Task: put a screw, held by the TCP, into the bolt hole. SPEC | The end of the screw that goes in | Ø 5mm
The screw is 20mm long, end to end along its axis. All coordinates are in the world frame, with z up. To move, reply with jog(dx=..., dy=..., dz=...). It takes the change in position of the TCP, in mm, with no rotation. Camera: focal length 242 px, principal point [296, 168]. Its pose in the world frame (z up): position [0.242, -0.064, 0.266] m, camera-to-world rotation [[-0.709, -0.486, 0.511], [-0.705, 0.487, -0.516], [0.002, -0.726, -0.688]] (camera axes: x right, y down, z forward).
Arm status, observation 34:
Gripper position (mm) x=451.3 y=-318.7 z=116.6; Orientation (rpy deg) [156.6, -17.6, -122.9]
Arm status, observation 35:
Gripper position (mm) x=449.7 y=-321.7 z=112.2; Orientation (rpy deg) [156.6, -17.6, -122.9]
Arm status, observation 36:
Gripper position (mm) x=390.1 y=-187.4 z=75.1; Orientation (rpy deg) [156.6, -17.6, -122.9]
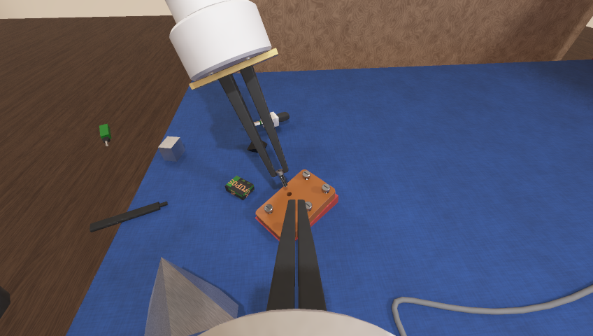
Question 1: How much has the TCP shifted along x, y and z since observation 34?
x=-61.2 y=131.3 z=-41.5

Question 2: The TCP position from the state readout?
x=390.1 y=-187.4 z=75.1
